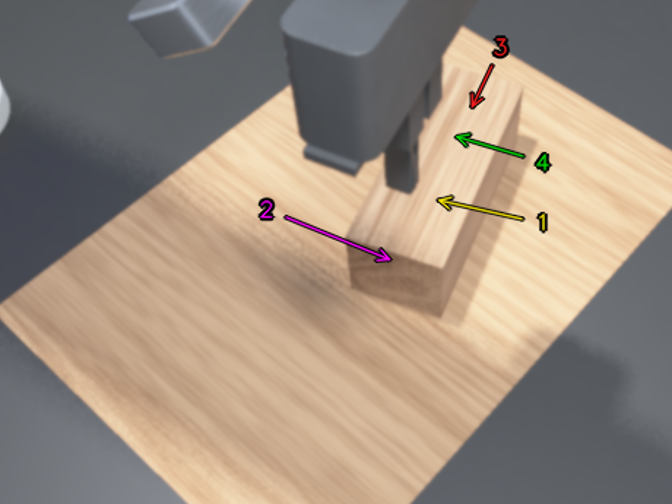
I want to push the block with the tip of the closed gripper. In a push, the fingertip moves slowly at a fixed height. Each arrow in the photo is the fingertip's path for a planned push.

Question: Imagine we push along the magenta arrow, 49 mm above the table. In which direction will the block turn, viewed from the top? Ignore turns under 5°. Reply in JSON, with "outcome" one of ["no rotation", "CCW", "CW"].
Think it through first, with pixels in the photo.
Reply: The push goes from (285, 217) to (389, 259).
In the photo, it goes mostly right.
The center of mass is at (439, 184). Projected to the push's height, it's at (439, 166).
The push's line passes below the center of mass.
Pushing right, below the center of mass, turns it counterclockwise.
Answer: {"outcome": "CCW"}
